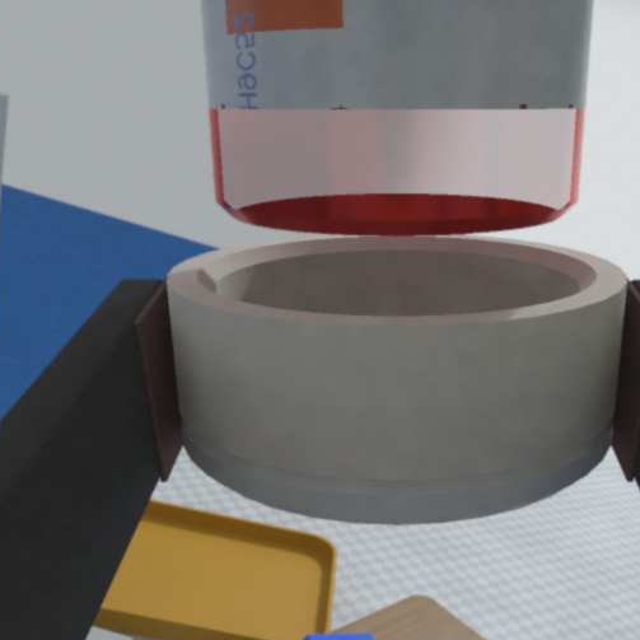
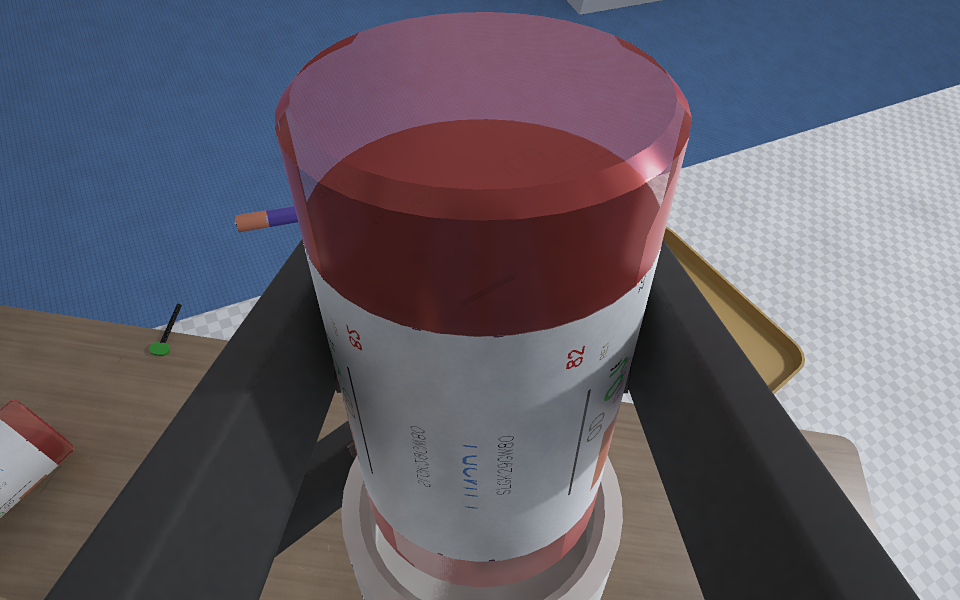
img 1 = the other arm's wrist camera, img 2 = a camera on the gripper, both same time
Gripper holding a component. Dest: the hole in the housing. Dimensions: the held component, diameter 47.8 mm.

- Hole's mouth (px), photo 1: (396, 266)
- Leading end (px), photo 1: (396, 210)
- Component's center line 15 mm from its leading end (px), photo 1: (396, 92)
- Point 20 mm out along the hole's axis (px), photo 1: (396, 114)
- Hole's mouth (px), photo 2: (482, 493)
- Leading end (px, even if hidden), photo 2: (482, 475)
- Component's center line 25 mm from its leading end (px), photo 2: (482, 405)
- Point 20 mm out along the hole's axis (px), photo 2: (482, 443)
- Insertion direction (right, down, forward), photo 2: [0.00, 0.72, 0.70]
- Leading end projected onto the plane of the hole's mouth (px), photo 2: (482, 493)
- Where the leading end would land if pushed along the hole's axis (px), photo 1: (396, 266)
